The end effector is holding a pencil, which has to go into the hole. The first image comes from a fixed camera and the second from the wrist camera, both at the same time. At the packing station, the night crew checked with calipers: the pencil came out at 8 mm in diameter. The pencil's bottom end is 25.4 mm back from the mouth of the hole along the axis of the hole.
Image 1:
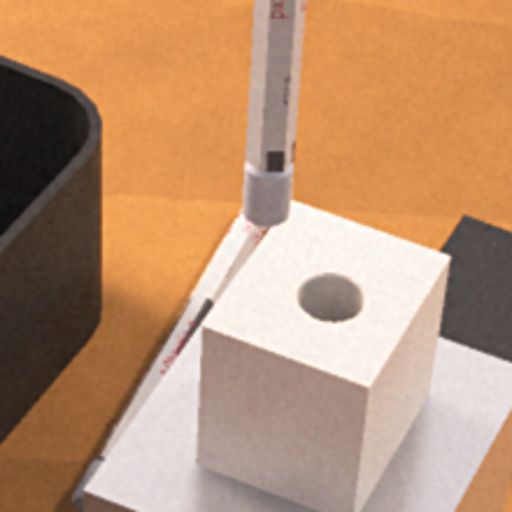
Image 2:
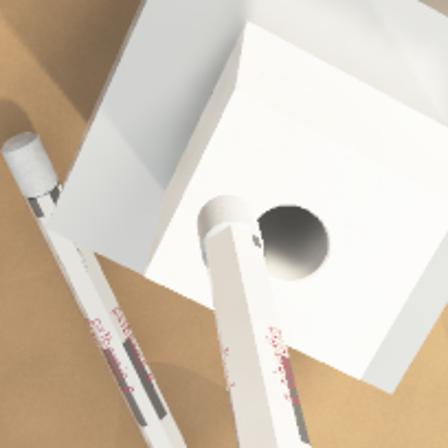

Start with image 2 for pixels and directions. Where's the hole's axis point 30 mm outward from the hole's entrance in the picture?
[282, 328]
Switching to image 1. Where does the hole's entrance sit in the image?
[331, 297]
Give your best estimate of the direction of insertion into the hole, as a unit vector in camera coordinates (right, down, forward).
[-0.05, 0.65, 0.76]
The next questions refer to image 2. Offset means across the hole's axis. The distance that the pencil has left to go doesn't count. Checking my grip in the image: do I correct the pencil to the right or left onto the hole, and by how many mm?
Right, 9.0 mm
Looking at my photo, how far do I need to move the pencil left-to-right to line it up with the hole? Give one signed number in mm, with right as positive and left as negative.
+9.0 mm
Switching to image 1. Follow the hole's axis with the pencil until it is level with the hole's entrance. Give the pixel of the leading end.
[258, 326]
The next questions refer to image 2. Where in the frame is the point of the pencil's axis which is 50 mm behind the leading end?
[262, 393]
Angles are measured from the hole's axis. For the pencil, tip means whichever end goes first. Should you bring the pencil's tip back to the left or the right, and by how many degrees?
The right, 8°
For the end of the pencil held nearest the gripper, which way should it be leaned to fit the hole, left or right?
left
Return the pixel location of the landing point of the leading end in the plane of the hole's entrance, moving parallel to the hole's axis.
[235, 156]
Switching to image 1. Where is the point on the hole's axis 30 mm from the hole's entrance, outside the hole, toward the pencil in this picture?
[344, 168]
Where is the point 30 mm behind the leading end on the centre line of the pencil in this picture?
[276, 60]
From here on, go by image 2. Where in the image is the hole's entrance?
[288, 244]
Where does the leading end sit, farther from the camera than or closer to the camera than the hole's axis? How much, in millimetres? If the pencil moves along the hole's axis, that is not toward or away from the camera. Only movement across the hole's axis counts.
Closer, 12.3 mm
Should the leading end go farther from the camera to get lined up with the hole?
Yes
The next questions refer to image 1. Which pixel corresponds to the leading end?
[265, 217]
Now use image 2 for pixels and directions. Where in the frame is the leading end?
[226, 221]
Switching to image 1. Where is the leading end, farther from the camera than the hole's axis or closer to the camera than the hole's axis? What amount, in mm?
Closer, 8.9 mm
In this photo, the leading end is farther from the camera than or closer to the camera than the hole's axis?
Closer
